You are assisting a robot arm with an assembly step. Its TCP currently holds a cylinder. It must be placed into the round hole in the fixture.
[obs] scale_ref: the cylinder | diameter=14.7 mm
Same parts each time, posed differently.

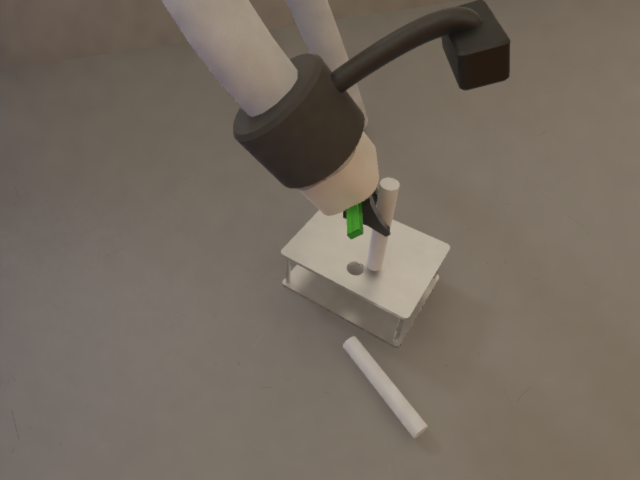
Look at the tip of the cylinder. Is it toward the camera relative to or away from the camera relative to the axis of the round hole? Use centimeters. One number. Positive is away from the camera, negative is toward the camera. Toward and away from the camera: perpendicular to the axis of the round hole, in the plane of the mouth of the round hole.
0.42
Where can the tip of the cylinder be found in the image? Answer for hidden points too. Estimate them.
(374, 264)
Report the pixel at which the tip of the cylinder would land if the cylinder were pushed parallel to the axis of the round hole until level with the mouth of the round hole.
(373, 267)
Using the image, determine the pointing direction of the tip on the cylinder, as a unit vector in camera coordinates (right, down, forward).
[-0.03, 0.68, 0.74]

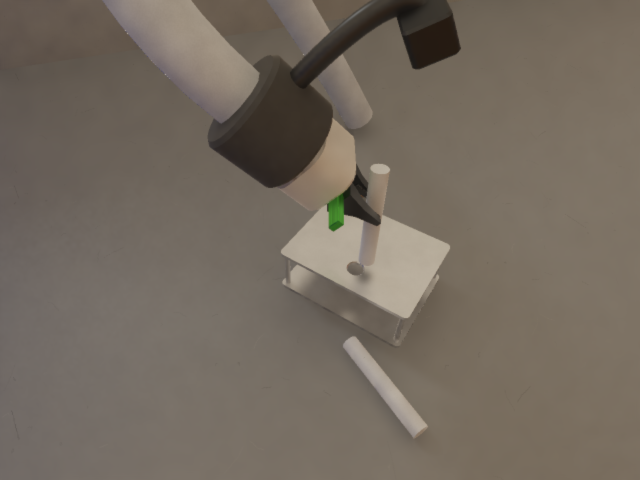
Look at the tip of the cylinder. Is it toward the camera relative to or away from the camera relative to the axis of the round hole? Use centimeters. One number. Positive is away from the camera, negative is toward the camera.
0.19
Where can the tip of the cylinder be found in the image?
(366, 260)
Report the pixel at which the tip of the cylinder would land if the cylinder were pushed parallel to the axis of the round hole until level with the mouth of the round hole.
(365, 268)
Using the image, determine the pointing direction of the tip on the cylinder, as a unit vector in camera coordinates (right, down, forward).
[-0.04, 0.75, 0.66]

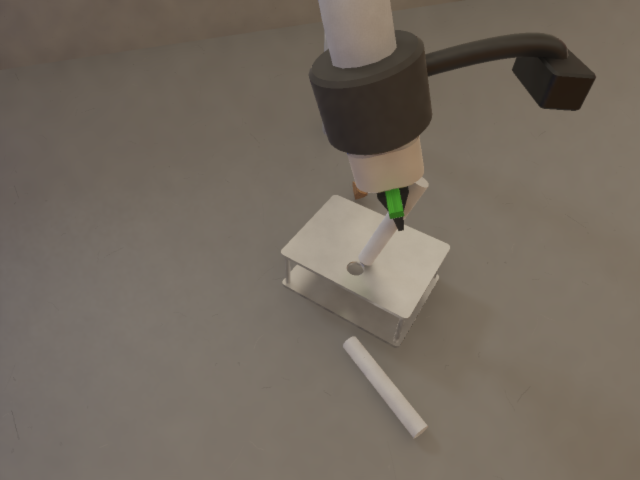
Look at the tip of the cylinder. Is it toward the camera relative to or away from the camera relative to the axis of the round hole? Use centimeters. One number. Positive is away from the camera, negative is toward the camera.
0.83
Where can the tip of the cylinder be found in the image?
(365, 259)
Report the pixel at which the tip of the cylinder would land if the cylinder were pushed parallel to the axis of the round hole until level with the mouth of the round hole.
(364, 262)
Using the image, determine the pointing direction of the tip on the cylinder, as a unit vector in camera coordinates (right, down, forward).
[-0.38, 0.67, 0.64]

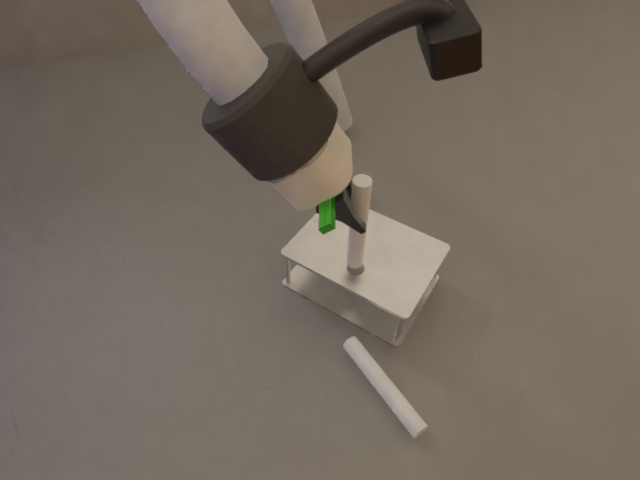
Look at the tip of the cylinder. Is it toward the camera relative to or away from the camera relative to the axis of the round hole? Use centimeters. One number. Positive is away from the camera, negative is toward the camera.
-0.19
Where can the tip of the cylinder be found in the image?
(354, 261)
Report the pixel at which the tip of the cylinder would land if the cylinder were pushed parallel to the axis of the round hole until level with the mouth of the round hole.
(353, 269)
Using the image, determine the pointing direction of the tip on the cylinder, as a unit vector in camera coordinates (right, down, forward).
[0.00, 0.66, 0.75]

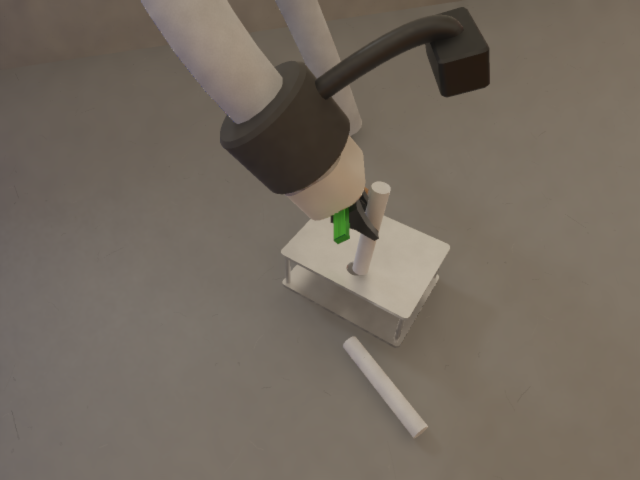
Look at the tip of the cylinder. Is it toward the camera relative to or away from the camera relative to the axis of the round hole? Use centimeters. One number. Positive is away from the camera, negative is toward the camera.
-0.06
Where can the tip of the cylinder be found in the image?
(360, 268)
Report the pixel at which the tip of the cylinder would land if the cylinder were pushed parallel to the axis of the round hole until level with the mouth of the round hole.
(360, 269)
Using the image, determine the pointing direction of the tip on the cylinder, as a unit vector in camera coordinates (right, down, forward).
[-0.10, 0.69, 0.71]

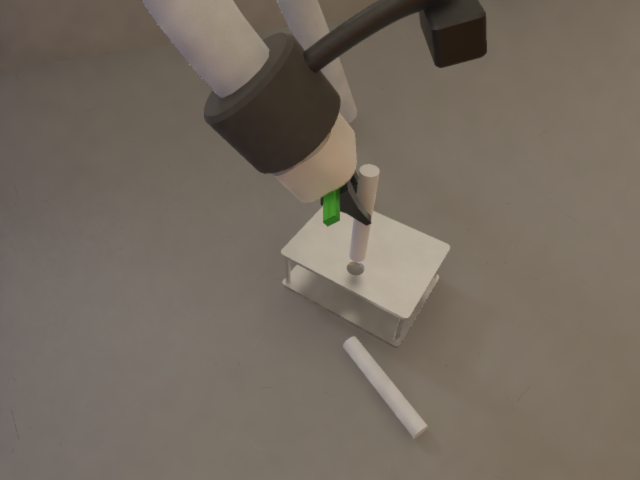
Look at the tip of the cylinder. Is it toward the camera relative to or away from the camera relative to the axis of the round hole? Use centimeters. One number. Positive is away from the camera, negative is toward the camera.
0.00
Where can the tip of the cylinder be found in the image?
(357, 255)
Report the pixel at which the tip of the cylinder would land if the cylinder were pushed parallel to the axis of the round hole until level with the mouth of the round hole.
(355, 268)
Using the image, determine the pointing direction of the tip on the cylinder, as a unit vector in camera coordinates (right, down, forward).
[-0.03, 0.68, 0.74]
